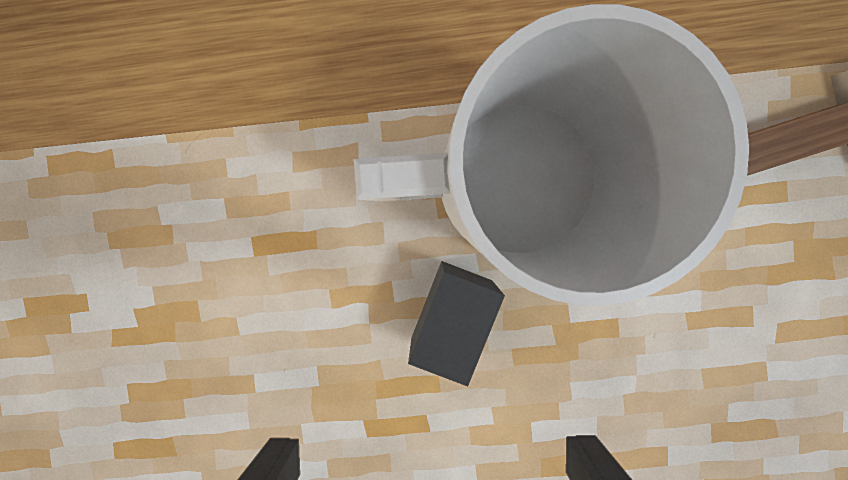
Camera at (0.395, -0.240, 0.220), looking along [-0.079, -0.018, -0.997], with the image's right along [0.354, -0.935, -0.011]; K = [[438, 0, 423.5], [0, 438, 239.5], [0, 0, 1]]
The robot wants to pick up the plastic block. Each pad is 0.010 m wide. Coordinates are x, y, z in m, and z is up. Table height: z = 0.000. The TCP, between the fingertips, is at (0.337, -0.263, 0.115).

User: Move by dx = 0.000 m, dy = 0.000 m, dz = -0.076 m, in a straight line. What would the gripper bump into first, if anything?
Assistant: Nothing
